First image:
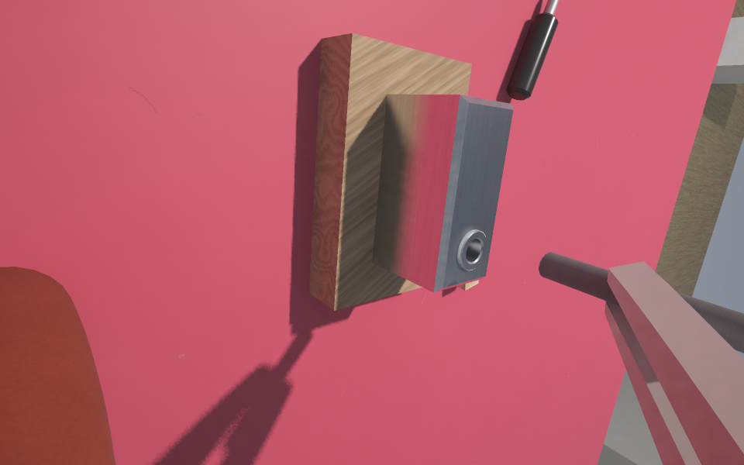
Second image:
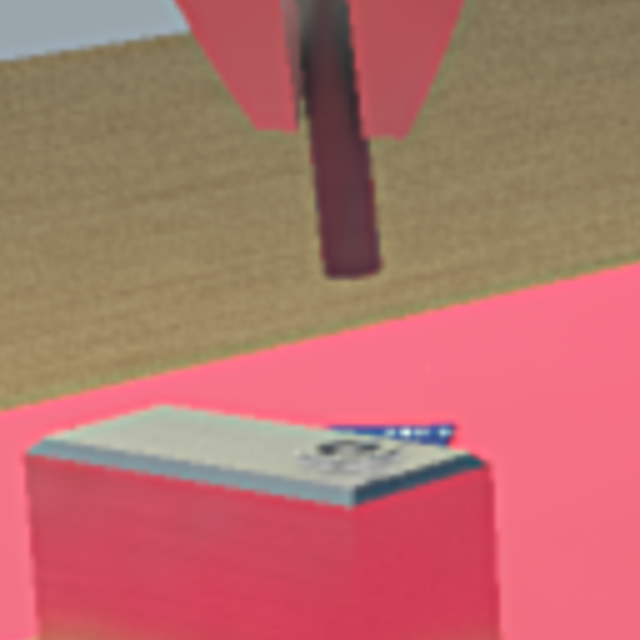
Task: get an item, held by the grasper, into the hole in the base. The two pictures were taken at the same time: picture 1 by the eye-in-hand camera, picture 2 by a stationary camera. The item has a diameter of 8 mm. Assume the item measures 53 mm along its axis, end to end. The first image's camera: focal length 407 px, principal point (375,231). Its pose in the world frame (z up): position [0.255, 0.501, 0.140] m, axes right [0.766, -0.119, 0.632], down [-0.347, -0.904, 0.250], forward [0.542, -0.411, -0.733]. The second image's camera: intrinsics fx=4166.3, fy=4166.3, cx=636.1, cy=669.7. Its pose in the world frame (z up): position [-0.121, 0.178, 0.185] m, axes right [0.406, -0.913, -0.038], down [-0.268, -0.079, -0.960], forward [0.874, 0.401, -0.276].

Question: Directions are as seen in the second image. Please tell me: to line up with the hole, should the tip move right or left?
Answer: left
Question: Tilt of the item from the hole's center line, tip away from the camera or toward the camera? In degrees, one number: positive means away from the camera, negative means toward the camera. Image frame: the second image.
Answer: 3
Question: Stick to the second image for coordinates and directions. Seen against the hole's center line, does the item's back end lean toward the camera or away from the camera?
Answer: toward
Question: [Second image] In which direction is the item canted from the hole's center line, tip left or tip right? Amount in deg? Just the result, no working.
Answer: 2° right
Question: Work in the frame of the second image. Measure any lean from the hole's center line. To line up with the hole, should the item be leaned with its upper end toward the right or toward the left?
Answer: Its upper end should be leaned toward the right.
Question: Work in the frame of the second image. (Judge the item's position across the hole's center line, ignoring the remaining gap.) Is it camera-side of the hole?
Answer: No.
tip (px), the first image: (545,263)
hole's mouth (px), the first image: (474,251)
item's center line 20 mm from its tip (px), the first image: (614,287)
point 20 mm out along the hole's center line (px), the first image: (529,270)
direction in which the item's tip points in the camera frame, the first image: [-0.58, -0.25, 0.77]
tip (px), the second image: (352,274)
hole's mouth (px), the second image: (349,447)
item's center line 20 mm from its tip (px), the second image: (337,124)
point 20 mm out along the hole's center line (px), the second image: (340,298)
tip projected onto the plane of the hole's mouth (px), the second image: (362,438)
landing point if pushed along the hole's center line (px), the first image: (484,243)
